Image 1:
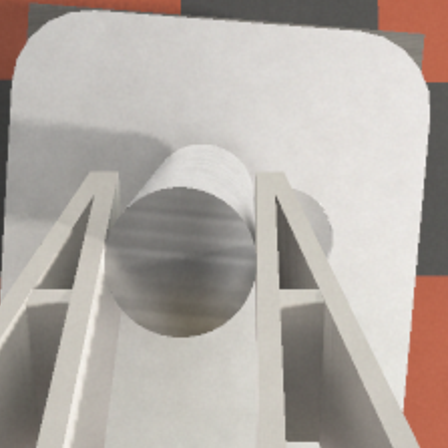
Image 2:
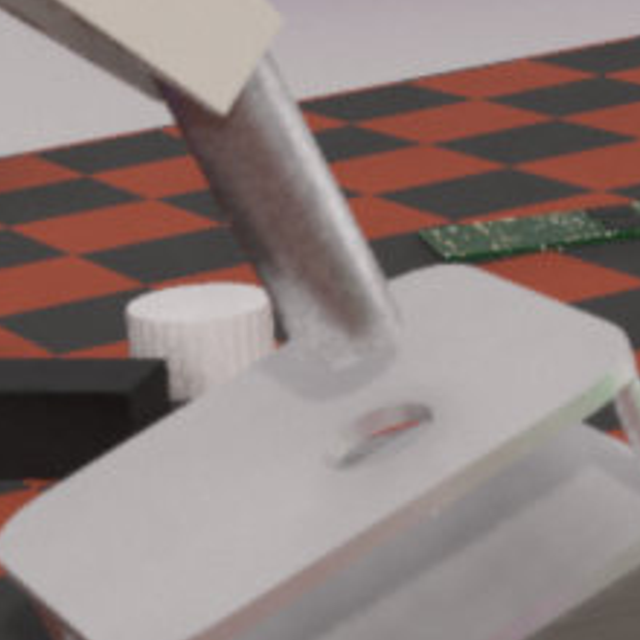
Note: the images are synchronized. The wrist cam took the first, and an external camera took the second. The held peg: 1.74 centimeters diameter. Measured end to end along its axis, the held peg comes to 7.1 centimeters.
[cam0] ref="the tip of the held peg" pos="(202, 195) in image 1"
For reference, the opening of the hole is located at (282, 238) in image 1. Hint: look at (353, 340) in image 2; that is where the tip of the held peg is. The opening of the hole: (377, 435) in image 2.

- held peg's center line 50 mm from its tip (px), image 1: (188, 236)
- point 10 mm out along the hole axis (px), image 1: (284, 244)
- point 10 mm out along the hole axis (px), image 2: (352, 381)
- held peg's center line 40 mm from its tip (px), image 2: (241, 125)
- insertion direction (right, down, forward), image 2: [0.45, 0.79, 0.41]
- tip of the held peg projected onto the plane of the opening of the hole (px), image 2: (376, 389)
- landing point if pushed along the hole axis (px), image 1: (203, 191)
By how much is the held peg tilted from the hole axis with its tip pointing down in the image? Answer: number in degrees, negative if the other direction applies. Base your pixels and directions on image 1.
-2
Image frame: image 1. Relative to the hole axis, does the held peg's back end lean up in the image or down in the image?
down
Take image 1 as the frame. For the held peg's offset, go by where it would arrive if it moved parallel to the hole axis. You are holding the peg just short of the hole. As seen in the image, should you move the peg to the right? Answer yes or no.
Yes
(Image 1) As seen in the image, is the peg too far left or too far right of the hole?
Too far left
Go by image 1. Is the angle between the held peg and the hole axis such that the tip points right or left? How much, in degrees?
right, 1°
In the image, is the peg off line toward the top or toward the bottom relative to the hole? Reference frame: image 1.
Toward the top
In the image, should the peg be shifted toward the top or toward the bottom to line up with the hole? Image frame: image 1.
Toward the bottom
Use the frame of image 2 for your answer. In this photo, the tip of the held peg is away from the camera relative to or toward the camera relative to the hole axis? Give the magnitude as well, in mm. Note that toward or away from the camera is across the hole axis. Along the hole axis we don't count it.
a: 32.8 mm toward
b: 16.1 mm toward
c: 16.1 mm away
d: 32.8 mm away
c
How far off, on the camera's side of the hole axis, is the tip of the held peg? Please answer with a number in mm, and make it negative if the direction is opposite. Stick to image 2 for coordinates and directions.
-16.1
